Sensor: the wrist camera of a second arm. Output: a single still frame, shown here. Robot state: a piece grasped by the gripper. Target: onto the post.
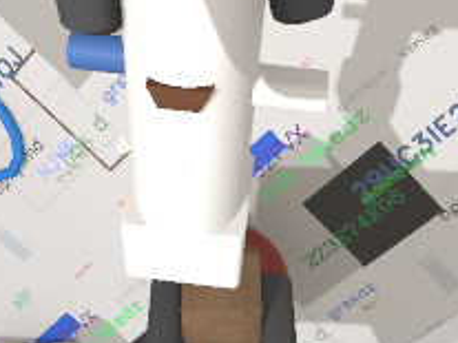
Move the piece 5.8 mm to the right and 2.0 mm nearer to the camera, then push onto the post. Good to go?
Not yet. Swing the piece's rear end 3 degrees to the left, pivoting on its leading end. Roll it 7 degrees anticlockwise, as seen from its rear end. Then make that move, and slide it straight on.
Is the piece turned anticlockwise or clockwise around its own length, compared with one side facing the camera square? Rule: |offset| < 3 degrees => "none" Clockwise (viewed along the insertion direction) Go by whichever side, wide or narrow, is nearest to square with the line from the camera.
Clockwise
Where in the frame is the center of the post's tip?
(221, 277)
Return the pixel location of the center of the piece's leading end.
(189, 239)
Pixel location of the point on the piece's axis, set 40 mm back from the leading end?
(192, 53)
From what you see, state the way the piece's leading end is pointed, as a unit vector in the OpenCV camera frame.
[-0.05, 0.66, 0.75]
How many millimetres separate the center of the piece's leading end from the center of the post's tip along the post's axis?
9.3 mm
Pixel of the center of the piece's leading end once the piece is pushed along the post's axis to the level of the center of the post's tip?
(191, 269)
